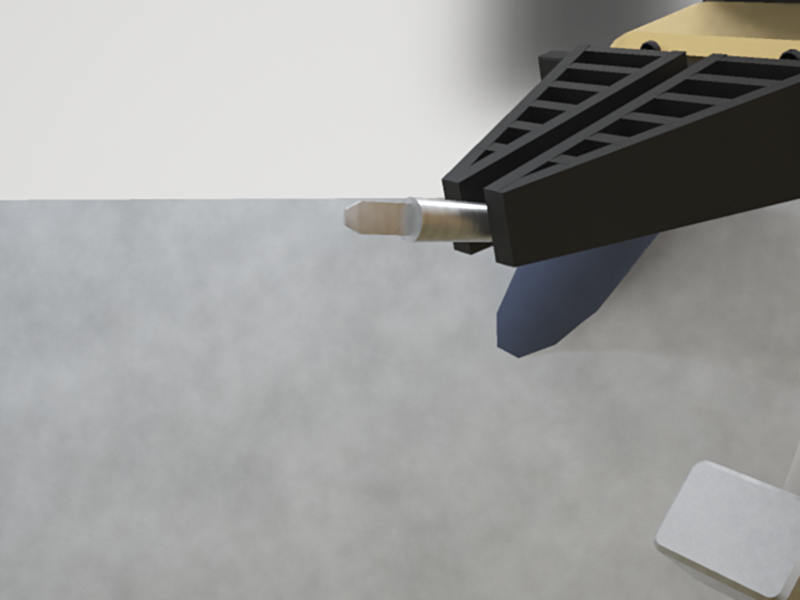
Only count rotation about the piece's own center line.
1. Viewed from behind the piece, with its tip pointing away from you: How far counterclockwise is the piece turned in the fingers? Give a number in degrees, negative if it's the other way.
-11.6
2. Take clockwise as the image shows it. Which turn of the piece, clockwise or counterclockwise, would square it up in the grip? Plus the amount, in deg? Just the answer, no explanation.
Clockwise, 11.6°
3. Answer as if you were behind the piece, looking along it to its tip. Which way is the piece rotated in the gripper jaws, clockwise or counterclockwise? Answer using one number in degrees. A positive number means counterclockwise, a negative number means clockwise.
-11.6
